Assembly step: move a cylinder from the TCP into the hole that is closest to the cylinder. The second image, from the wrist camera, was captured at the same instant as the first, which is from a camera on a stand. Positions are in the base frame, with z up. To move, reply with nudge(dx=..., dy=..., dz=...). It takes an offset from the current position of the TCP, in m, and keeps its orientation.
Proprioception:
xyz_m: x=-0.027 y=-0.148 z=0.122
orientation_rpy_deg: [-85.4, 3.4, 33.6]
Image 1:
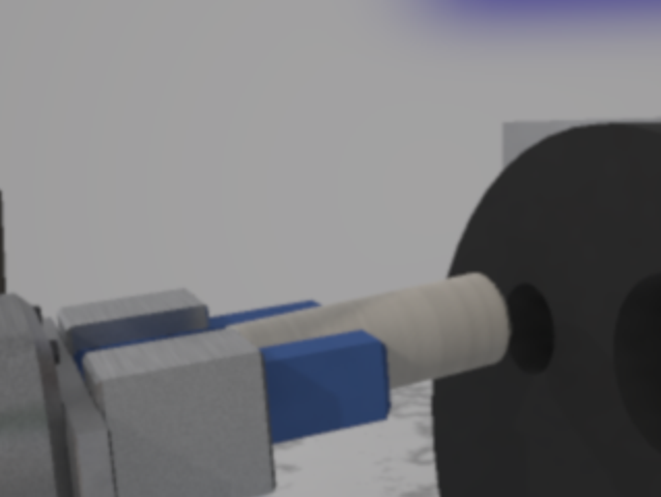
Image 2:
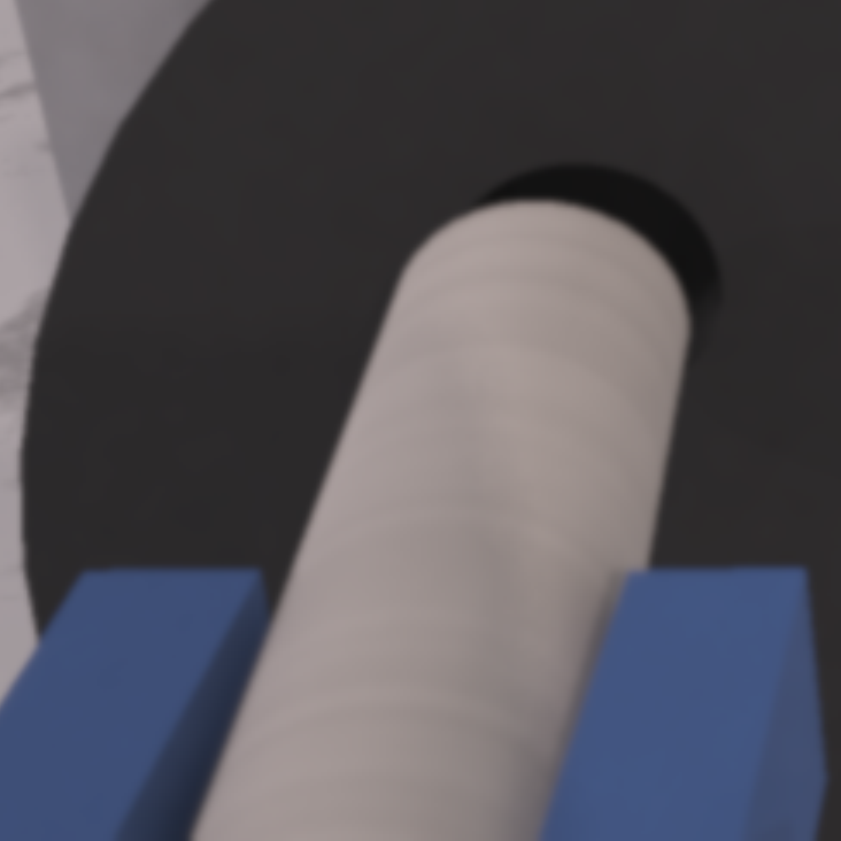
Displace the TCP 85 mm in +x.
nudge(dx=0.085, dy=0.000, dz=0.000)
